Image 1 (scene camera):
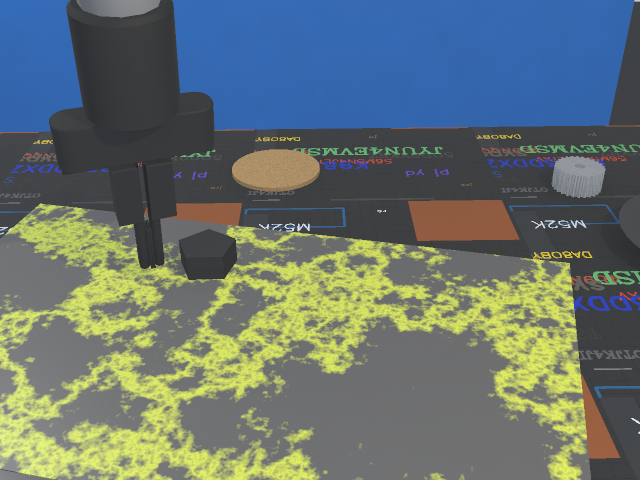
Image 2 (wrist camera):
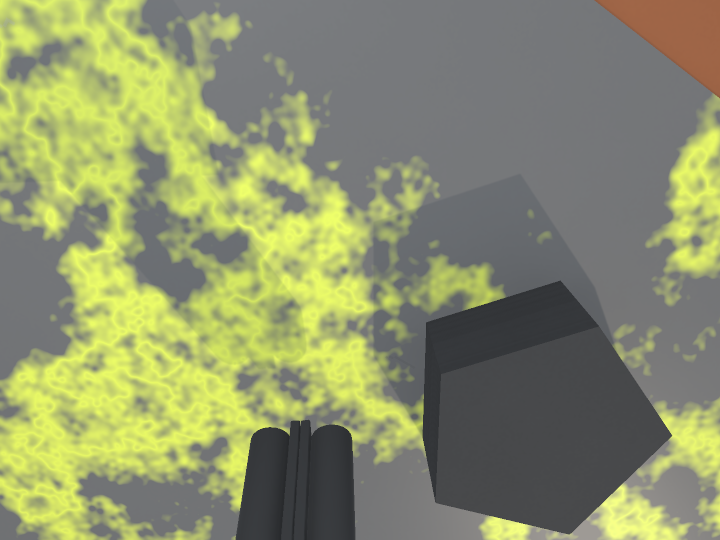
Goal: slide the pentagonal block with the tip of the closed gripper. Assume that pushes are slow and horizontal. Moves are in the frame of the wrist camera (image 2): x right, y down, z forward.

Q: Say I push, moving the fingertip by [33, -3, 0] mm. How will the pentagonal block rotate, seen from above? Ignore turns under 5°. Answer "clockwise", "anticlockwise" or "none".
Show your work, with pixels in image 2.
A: The push goes from [303, 444] to [483, 427].
In image 2, it goes mostly right.
The center of mass is at [528, 407]. Projected to the push's height, it's at [535, 422].
The push's line passes through the center of mass.
Pushing right, through the center of mass, slides it with almost no turn.
Answer: none

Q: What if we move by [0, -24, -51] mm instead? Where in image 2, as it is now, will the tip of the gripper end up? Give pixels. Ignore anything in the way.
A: [259, 353]
